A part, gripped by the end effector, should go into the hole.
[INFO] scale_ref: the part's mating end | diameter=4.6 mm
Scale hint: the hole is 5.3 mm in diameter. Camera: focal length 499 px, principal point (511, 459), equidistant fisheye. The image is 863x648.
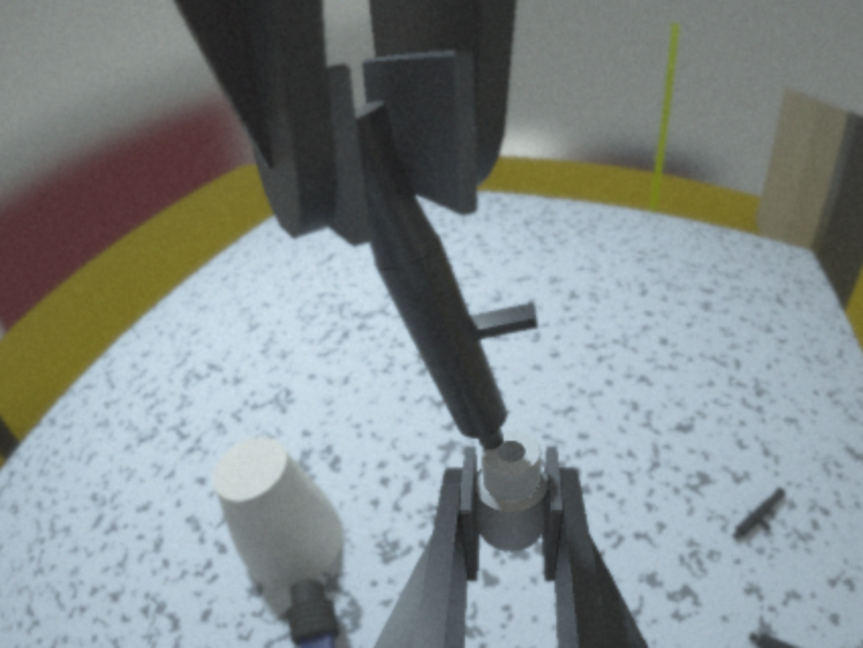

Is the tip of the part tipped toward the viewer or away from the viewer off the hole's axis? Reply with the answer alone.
away

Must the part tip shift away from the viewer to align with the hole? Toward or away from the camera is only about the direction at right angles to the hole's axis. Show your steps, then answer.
Tip at (491, 440), hole at (511, 451)
Gap along the axis ≈ 0.7 mm
Pushed straight in, it lands at (492, 443)
Its miss has a component of 8.3 px away from the viewer
Scale that way ≈ 3.98 px/mm
Offset = 8.3 / 3.98 = 2.1 mm
Answer: no

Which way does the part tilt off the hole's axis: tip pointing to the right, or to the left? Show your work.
Tip at (491, 440)
50 mm back along its center line: (378, 185)
If it were straight, that would be at (482, 154)
The difference has a component of 101.3 px to the left
At about 8.29 px/mm, that's 101.3 / 8.29 = 12.2 mm
Its tail end leans asin(12.2 / 50) = 14° that way, so its tip points to the right
Answer: right
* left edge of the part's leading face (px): (479, 442)
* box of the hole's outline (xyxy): [496, 440, 525, 461]
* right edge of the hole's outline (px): (525, 450)
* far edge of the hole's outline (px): (510, 440)
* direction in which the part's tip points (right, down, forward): [0.24, 0.57, 0.78]
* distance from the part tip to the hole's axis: 4.0 mm
